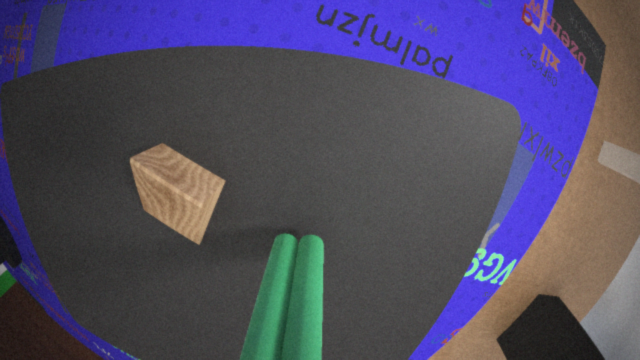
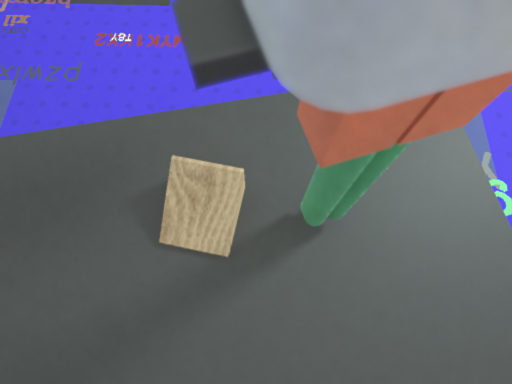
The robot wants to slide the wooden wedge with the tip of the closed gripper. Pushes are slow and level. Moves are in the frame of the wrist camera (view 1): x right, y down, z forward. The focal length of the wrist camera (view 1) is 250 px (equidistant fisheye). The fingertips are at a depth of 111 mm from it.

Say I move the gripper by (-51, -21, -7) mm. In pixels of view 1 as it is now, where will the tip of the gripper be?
(188, 201)

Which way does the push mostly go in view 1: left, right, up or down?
left

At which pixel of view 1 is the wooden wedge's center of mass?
(175, 194)

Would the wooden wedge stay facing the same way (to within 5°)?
Yes
